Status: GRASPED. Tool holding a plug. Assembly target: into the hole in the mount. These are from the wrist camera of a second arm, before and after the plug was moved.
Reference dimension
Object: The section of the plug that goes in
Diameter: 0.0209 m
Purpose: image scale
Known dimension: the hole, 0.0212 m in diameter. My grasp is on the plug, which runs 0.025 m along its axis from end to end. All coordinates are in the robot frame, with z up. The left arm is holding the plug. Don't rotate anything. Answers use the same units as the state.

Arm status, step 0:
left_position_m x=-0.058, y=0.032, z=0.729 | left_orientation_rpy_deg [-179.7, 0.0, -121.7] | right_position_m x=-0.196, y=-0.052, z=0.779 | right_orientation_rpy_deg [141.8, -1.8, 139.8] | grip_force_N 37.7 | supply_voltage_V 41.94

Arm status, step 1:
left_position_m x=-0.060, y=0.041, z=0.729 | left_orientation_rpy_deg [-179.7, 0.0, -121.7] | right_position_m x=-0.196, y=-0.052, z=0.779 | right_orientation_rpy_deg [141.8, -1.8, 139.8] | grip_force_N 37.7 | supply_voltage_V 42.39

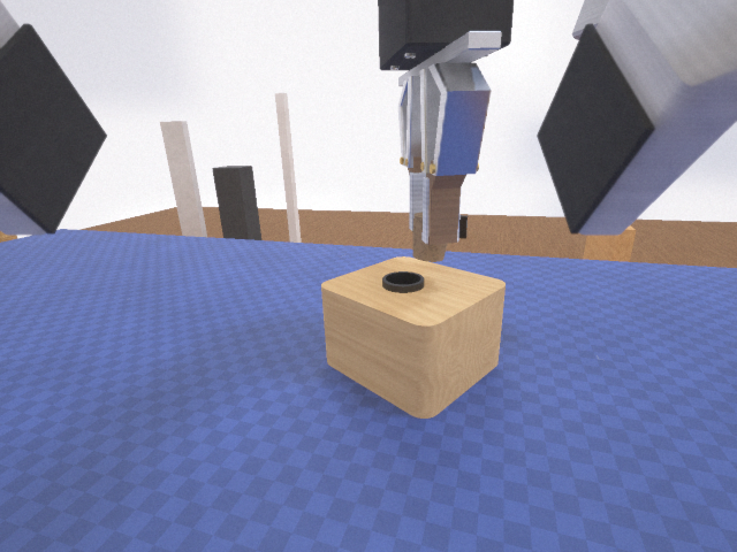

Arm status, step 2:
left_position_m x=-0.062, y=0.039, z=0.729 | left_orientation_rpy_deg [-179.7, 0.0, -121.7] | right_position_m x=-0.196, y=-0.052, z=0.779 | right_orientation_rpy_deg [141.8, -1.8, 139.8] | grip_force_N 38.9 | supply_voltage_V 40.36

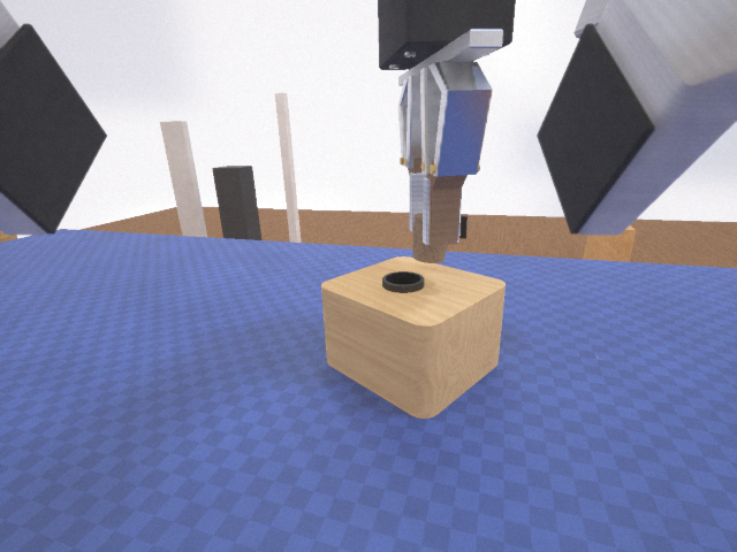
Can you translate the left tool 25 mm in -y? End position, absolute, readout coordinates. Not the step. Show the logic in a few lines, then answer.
Now at x=-0.062, y=0.039, z=0.729
Move by x=0.000, y=-0.025, z=0.000
x: -0.062 + 0.000 = -0.062
y: 0.039 - 0.025 = 0.014
z: 0.729 + 0.000 = 0.729
Answer: x=-0.062, y=0.014, z=0.729
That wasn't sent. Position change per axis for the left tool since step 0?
x=-0.004, y=0.007, z=0.000
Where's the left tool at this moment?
x=-0.062, y=0.039, z=0.729
